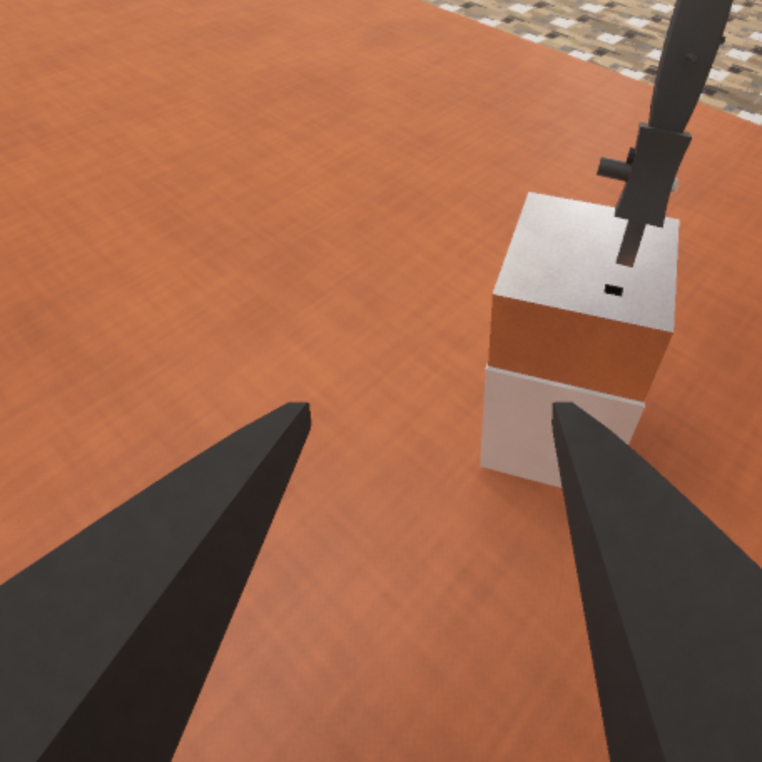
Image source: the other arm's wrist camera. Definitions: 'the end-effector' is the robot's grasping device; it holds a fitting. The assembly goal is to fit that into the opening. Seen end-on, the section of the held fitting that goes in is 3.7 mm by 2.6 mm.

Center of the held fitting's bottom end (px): (624, 263)
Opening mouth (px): (613, 290)
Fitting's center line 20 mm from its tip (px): (651, 172)
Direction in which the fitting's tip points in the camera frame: [-0.17, 0.88, 0.45]
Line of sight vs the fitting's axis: 70.1 deg
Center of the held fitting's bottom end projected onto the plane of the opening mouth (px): (614, 297)
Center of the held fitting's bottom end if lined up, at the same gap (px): (623, 256)
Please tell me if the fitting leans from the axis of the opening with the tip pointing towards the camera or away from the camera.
Towards
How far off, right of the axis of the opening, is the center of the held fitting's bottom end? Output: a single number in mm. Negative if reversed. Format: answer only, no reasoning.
0.6
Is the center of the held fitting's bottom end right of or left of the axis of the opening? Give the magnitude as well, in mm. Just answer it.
0.6 mm right
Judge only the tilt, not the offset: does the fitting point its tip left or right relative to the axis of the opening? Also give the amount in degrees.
1.0 deg left
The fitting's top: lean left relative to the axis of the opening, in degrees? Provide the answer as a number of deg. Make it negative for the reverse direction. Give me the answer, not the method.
-1.0
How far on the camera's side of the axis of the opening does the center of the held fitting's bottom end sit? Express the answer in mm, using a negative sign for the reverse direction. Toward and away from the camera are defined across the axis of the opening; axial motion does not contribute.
2.3
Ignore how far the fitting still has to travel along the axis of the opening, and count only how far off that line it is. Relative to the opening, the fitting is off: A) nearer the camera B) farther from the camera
A
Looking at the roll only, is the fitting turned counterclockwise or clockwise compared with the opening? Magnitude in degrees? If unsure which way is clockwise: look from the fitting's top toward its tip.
Hard to tell from this view: probably between 30.0 deg clockwise and 5.0 deg counterclockwise. A closer look or another angle would help.
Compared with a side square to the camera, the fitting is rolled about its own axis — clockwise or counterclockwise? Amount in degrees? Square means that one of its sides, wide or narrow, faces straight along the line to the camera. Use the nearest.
Unclear from this view: somewhere between 15.0 deg clockwise and 21.0 deg counterclockwise. A closer look or another angle would help.
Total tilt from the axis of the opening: 21.4 deg
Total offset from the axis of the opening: 2.4 mm
